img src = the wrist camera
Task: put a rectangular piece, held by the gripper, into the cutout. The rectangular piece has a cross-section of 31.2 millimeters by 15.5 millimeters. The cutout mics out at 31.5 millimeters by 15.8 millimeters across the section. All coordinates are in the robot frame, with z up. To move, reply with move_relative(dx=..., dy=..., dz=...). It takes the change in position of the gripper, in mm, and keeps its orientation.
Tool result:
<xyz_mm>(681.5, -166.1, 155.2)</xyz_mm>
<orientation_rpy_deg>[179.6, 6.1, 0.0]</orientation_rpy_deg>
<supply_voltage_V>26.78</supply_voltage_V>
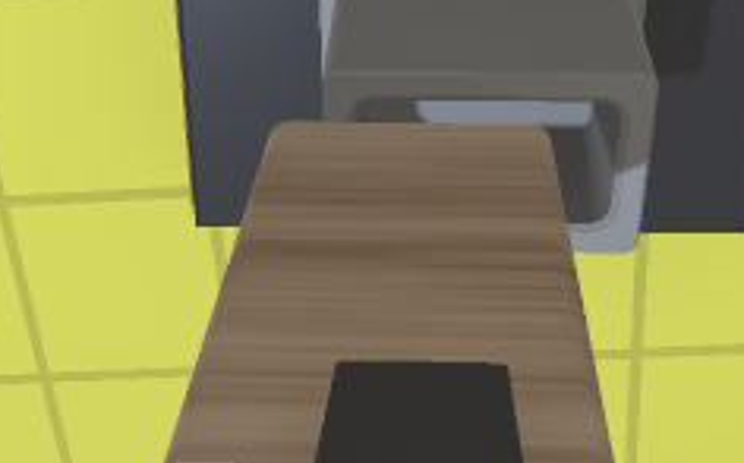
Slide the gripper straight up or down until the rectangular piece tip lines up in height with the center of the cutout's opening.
move_relative(dx=0.0, dy=0.0, dz=-12.6)
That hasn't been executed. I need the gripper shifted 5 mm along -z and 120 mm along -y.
move_relative(dx=0.0, dy=-120.0, dz=-5.0)
